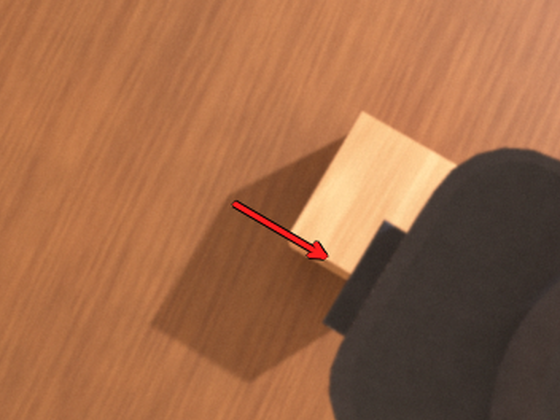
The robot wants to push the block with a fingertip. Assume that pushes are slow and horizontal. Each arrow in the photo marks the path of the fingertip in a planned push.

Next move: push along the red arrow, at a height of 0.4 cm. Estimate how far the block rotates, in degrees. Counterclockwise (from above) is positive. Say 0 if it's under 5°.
42
